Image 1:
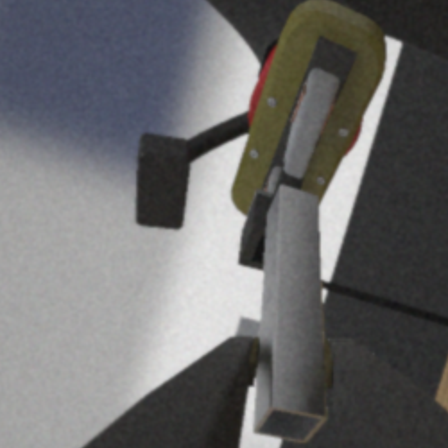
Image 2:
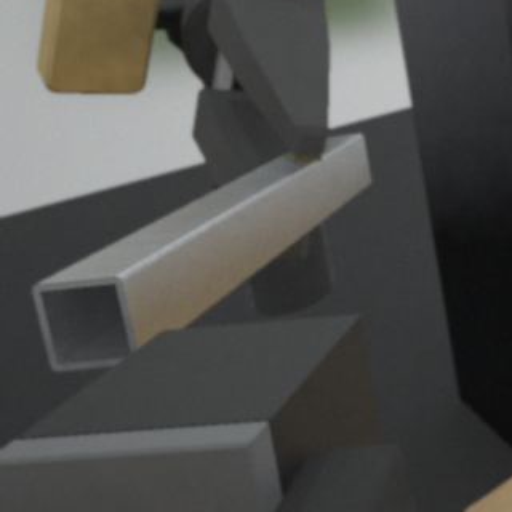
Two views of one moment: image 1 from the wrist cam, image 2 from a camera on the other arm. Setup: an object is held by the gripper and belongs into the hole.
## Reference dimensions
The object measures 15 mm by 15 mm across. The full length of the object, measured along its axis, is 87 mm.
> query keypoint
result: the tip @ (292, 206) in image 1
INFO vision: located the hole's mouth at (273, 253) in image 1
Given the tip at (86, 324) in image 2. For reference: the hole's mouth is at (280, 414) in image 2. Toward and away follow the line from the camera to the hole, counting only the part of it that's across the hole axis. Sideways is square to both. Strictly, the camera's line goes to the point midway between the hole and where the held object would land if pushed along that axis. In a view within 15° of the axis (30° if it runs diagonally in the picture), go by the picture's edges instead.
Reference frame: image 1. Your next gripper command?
Shift the object 7.0 mm to the left and 41.6 mm away from the viewer. Then push it straight in.

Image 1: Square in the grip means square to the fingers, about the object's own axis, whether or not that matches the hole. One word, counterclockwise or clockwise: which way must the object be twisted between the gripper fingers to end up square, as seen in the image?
counterclockwise

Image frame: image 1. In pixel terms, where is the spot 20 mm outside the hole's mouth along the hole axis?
(271, 286)

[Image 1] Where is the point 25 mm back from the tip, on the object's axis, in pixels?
(292, 254)

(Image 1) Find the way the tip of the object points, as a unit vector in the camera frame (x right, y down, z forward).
[0.01, -0.75, 0.66]

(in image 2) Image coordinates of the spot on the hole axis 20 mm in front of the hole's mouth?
(349, 333)

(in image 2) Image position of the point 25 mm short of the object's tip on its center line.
(191, 257)

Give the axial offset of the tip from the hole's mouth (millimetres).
19.0

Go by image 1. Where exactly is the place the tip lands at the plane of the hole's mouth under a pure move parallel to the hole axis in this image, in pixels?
(293, 175)

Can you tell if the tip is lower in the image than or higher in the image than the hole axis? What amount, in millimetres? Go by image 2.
27.9 mm higher

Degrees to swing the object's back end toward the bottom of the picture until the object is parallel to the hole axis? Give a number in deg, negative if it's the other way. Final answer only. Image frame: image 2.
0
